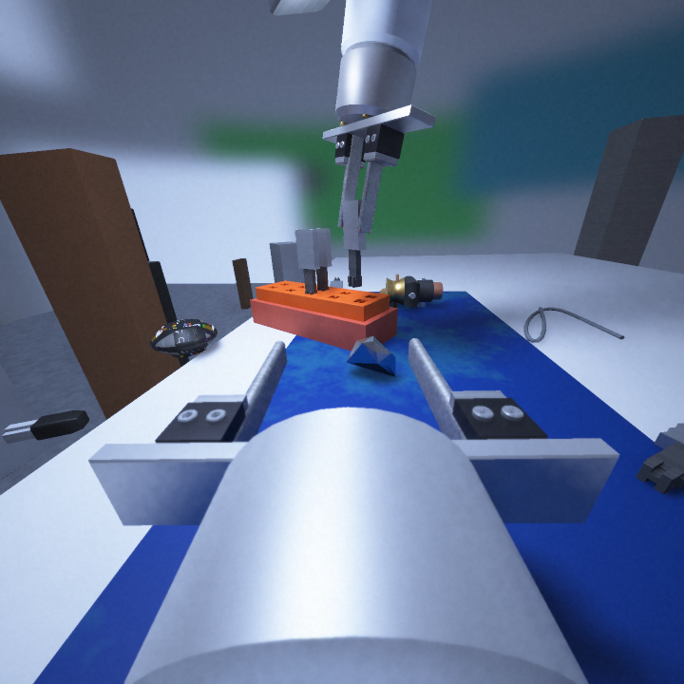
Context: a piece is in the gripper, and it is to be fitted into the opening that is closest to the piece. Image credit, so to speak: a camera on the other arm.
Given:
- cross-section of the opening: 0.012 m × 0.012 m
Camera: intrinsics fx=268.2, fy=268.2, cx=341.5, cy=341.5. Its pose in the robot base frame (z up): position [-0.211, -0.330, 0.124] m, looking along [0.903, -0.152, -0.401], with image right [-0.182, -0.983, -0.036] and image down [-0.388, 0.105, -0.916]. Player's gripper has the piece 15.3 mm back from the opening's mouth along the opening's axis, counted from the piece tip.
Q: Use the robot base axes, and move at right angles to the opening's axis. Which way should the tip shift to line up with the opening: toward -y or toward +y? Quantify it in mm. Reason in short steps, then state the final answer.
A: Move to the right ≈ 5.4 mm, along [-0.23, -0.97, 0.00]
Move further from the camera ≈ -1.3 mm, along [0.97, -0.23, 0.00]
y: 5.4 × -0.97 + -1.3 × -0.23 = -4.9 mm
Answer: -y, 4.9 mm
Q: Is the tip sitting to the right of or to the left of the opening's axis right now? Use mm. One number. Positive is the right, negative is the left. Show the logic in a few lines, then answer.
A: Tip at (355, 286), opening at (360, 300)
Gap along the axis ≈ 15.3 mm
Pushed straight in, it lands at (355, 300)
Its miss has a component of 5.1 px to the left
Scale that way ≈ 0.95 px/mm
Offset = 5.1 / 0.95 = 5.4 mm
Answer: -5.4
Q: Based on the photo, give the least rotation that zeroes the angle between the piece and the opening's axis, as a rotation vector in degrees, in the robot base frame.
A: [0, 0, 0]
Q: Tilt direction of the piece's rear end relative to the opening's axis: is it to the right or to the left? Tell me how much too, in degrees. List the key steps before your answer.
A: Tip at (355, 286)
50 mm back along its center line: (354, 234)
If it were straight, that would be at (354, 234)
The difference has a component of 0.0 px to the right
At about 1.04 px/mm, that's 0.0 / 1.04 = 0.0 mm
Its rear end leans asin(0.0 / 50) = 0° that way
Answer: 0 degrees
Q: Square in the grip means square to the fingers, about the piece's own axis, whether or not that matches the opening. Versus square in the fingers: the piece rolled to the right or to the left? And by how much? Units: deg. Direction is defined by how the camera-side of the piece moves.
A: Can't tell exactly from this view: probably between 34 degrees left and 12 degrees right. I'd look again from closer, or from another side.
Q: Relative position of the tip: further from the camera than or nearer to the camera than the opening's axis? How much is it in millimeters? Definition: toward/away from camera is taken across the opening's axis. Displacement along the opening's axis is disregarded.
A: Unclear from this view: somewhere between 5.0 mm nearer and 12.0 mm further. I'd look again from closer, or from another side.
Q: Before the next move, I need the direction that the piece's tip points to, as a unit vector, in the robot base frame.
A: [0.00, 0.00, -1.00]
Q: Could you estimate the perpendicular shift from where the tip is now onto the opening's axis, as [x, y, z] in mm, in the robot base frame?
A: [-2.5, -4.9, 0.0]
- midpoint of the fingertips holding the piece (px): (353, 229)
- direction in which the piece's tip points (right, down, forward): [0.04, 0.92, 0.40]
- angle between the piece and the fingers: 11 degrees
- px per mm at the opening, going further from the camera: 0.2
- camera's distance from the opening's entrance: 28.6 cm
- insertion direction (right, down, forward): [0.04, 0.92, 0.40]
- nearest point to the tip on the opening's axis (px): (360, 286)
